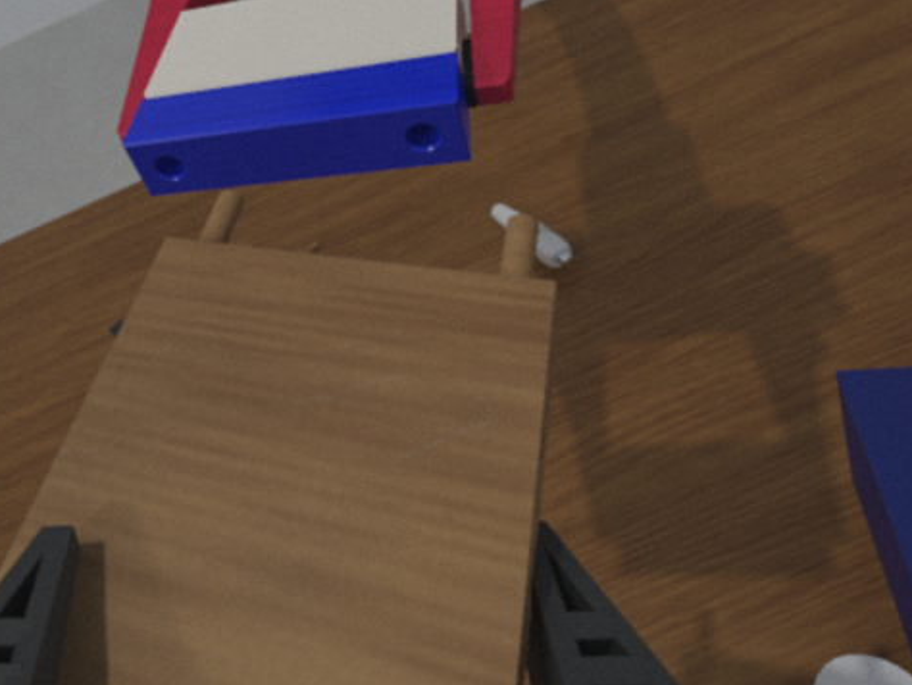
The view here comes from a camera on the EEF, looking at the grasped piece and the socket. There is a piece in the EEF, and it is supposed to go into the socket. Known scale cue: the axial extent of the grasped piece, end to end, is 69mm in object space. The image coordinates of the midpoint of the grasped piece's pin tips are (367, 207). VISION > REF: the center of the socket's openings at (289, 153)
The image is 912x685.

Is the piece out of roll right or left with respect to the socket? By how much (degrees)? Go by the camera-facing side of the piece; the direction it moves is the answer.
3° right
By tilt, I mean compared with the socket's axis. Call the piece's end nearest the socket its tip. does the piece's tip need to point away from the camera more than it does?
yes
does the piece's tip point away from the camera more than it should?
no
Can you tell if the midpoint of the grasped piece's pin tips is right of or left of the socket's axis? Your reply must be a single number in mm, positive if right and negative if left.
13
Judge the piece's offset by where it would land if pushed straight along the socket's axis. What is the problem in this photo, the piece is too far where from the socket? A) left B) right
B
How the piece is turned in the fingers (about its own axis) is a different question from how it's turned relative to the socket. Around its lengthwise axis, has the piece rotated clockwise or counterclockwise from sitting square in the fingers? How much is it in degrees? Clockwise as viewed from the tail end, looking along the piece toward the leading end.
15° counterclockwise
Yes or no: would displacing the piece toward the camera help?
No
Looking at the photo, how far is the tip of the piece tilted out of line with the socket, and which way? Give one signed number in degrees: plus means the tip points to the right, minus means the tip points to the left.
9°
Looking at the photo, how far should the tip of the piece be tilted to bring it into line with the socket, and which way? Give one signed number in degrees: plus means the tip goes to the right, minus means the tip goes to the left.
-9°
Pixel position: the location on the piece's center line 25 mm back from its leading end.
(320, 362)
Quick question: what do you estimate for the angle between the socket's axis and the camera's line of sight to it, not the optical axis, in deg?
44
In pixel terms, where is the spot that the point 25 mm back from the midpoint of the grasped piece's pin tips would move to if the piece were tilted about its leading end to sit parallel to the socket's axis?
(353, 357)
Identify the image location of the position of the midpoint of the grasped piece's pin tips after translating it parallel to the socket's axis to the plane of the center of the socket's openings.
(374, 144)
